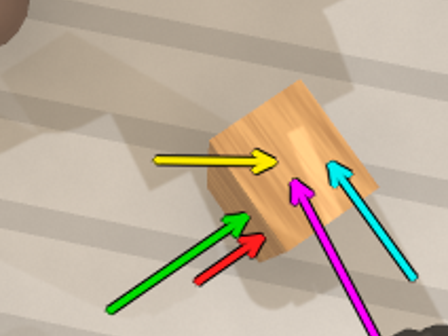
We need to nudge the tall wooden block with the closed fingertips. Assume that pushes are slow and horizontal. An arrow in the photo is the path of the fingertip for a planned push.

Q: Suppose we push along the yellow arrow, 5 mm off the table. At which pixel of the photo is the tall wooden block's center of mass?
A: (276, 187)

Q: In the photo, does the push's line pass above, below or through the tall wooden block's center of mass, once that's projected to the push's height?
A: Above it

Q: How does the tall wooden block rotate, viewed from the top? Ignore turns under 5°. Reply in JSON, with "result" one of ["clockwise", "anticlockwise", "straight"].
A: {"result": "clockwise"}
